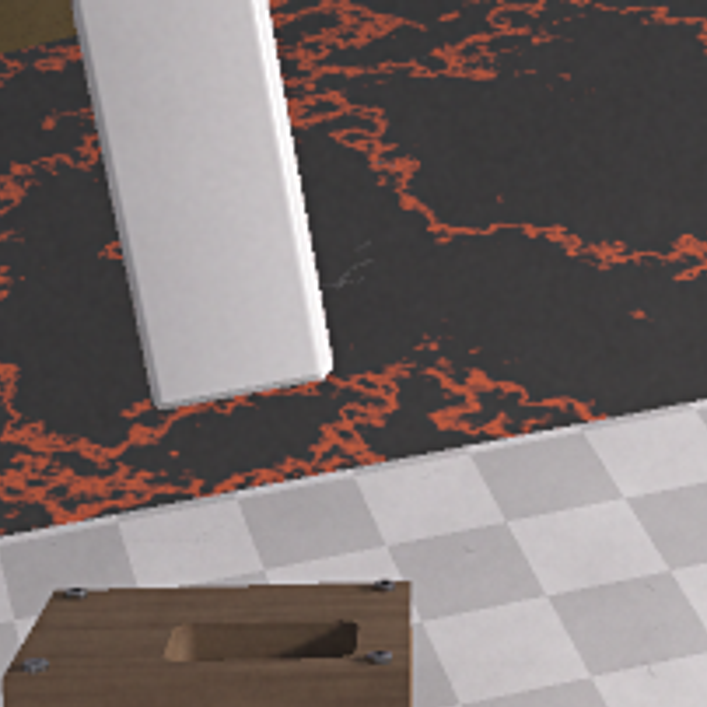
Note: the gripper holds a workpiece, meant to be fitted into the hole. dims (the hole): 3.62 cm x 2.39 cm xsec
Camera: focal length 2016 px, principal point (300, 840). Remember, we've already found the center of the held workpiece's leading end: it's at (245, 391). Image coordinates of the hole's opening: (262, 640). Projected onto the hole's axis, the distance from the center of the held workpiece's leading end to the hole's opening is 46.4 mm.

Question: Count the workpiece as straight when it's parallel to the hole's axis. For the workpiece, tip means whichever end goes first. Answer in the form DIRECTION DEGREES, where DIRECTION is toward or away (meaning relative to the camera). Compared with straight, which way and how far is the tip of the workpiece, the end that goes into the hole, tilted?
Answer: toward 7.3

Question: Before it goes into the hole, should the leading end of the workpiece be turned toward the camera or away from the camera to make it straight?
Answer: away

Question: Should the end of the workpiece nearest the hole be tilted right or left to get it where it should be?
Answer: left

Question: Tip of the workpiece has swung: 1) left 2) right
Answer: 2

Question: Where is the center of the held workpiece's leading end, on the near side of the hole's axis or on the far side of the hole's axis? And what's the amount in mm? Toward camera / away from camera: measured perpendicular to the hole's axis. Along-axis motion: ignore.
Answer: Hard to tell from this view: somewhere between 2 mm to the far side and 12 mm to the far side. A closer look or another angle would help.
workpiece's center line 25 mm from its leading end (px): (219, 252)
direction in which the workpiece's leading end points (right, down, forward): [0.19, 0.94, 0.27]
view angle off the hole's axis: 72.7°
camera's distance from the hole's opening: 38.7 cm
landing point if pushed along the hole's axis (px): (258, 633)
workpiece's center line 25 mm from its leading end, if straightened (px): (238, 251)
